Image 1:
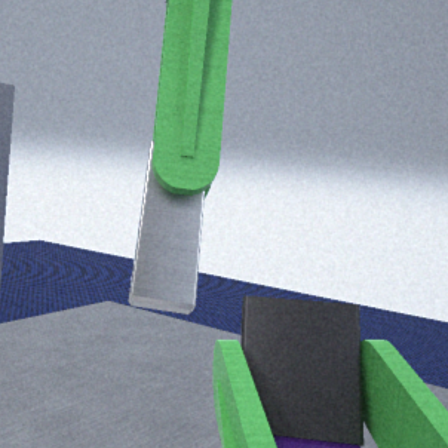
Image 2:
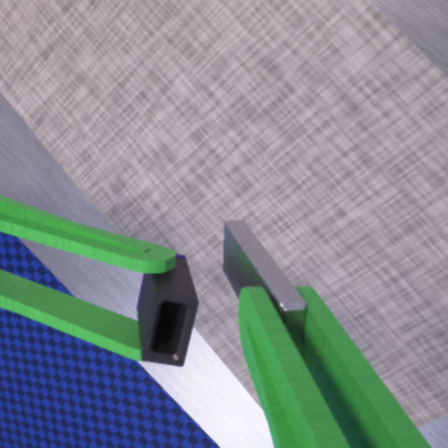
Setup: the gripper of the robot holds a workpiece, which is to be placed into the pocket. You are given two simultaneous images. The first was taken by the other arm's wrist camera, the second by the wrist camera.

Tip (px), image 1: (161, 307)
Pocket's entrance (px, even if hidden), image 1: (297, 307)
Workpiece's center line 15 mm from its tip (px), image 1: (168, 243)
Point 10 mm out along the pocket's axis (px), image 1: (297, 258)
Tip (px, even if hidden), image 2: (232, 244)
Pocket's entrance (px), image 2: (169, 330)
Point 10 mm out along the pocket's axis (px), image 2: (173, 353)
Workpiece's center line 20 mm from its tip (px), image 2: (257, 283)
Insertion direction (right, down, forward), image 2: [0.02, -0.27, 0.96]
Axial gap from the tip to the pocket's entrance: 0 mm
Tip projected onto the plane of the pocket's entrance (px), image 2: (232, 243)
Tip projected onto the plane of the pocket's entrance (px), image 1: (160, 309)
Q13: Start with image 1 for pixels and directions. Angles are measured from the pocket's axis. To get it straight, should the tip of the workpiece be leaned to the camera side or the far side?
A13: Lean it 4.1° to the far side.
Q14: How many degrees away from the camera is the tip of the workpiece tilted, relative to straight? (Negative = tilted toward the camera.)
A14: -4.1°
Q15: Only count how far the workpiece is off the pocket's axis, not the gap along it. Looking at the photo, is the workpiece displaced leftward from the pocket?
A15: Yes
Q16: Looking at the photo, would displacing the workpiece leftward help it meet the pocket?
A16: No
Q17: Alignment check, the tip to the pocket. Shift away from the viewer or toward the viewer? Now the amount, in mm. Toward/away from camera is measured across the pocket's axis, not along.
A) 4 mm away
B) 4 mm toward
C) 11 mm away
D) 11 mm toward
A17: D
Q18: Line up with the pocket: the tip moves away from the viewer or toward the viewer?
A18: Toward
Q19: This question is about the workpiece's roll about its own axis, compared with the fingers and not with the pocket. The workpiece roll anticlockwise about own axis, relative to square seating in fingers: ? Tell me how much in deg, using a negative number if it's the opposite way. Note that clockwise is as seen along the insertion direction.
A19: 0.0
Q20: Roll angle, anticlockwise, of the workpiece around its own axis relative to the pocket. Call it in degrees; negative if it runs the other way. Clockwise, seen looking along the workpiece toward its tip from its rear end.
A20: 11.5
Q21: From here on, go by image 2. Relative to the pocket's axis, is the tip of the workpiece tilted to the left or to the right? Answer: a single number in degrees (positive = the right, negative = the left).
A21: -3.5
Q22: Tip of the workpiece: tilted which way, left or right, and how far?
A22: 3.5° to the left
